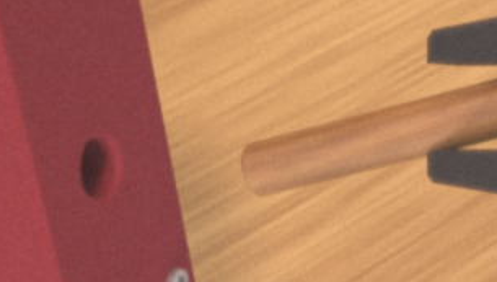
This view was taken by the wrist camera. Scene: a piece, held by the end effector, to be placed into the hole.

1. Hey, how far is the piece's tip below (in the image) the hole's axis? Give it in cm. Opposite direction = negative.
0.0

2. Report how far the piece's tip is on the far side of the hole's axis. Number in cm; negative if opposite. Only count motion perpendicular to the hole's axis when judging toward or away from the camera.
+0.3

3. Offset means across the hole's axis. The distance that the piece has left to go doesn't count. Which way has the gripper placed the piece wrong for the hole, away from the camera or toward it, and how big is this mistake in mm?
Away from the camera, 3 mm.

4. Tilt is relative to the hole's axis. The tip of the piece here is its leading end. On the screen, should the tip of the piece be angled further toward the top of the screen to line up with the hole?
Yes

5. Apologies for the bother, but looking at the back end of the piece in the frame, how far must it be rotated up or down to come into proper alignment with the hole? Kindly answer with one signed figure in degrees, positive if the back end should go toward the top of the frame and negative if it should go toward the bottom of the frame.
-14°
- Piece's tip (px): [253, 170]
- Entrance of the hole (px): [102, 167]
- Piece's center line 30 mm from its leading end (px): [470, 115]
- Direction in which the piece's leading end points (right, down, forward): [-0.95, 0.24, 0.22]
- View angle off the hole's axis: 57°
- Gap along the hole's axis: 2.0 cm
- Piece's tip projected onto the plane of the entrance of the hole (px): [117, 169]
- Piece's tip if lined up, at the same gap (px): [241, 168]
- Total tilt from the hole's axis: 14°
